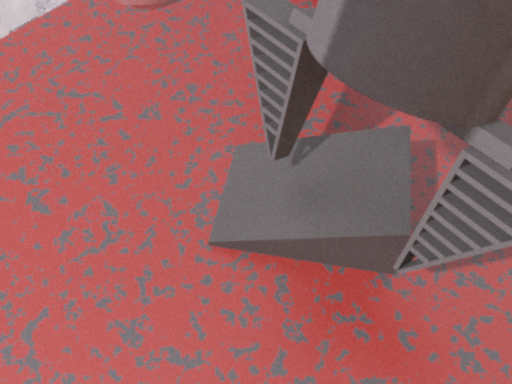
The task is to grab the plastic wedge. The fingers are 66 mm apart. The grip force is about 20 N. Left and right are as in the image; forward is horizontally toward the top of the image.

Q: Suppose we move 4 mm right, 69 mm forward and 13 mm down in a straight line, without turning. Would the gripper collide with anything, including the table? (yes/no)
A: yes
